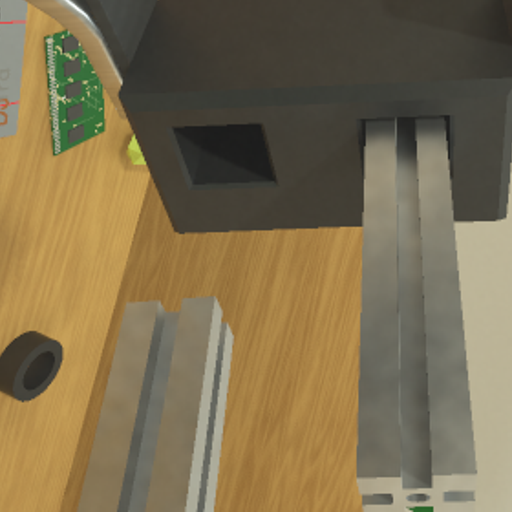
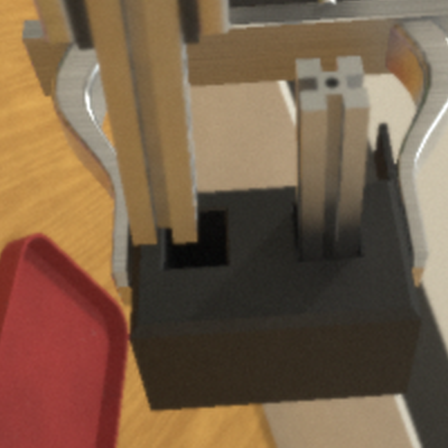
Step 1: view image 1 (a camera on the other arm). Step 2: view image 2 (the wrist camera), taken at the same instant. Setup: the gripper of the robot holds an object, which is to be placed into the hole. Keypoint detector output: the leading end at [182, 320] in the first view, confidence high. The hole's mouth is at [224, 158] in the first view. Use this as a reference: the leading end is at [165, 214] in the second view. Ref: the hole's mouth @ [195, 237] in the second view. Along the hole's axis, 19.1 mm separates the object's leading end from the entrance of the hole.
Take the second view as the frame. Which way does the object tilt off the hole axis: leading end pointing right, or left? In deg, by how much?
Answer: Left, 2°

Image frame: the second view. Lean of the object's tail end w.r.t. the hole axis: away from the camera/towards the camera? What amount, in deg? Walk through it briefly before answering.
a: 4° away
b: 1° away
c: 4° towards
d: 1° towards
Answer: If it were straight, the object would be seen about 33° from end-on
It's seen about 29° from end-on
Its tail end leans 33 - 29 = 4° towards the camera, so its leading end points away from the camera
=> c

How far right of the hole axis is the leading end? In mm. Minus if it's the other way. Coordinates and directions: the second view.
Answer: -4.2

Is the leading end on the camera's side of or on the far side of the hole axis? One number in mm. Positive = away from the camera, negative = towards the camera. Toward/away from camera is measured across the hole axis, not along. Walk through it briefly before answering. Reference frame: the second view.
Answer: The second view: leading end at [165, 214], hole at [195, 237]
The first view: leading end at [182, 320], hole at [224, 158]
Let g be the gap along the axis, d the offset away from the second view's camera, and s the offset to the right in the second view
s ≈ -4.2 mm
In the second view it looks 4.3 mm out along the axis: 0.51 g + 0.86 d + 0.02 s = 4.3
In the first view it looks 19.4 mm out along the axis: 0.76 g - 0.57 d - 0.32 s = 19.4
Solving: g = 19.1 mm, d = -6.2 mm
=> -6.2
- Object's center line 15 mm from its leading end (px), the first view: [158, 459]
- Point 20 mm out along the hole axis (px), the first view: [193, 294]
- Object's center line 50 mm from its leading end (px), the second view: [138, 5]
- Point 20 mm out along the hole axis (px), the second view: [185, 173]
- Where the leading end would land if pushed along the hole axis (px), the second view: [177, 273]
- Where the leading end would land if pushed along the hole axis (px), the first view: [212, 193]
